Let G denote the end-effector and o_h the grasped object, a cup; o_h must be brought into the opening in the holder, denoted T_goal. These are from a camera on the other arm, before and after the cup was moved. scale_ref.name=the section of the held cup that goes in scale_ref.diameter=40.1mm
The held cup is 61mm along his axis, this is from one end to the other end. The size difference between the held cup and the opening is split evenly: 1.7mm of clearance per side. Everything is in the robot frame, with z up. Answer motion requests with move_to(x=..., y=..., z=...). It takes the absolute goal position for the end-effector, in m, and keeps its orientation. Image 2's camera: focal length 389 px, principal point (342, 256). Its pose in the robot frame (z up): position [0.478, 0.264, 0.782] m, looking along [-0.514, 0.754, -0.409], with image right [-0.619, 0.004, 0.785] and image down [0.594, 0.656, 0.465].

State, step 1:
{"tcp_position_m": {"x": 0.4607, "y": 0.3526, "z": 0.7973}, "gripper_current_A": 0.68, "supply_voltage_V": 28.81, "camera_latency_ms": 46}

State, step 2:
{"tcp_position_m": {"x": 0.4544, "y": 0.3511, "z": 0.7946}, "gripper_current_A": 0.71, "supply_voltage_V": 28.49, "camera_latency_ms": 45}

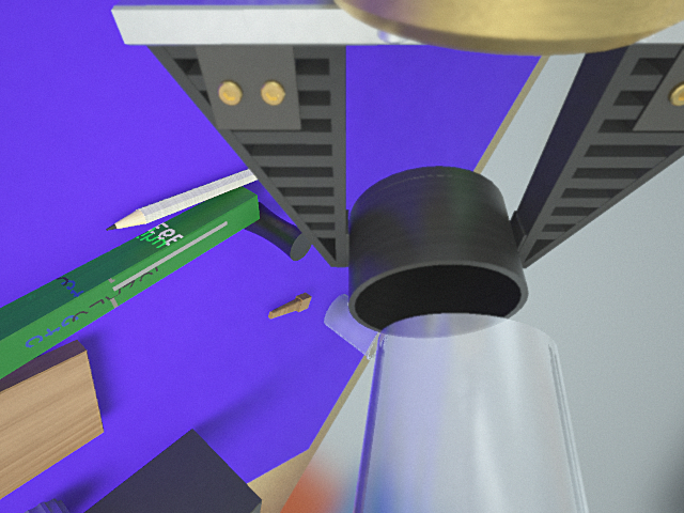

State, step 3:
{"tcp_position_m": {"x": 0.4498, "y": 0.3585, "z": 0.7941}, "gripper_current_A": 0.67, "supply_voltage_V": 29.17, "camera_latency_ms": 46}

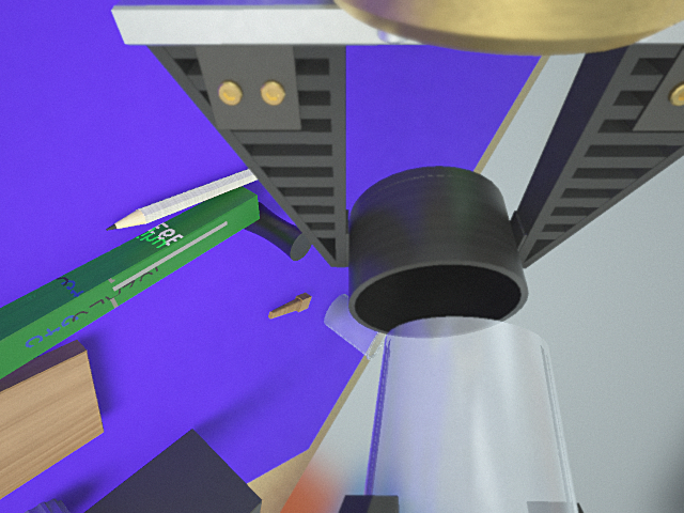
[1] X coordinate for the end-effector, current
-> 0.4498
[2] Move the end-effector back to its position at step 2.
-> move_to(x=0.4544, y=0.3511, z=0.7946)
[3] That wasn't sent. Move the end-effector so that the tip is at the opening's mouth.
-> move_to(x=0.4453, y=0.3545, z=0.7828)
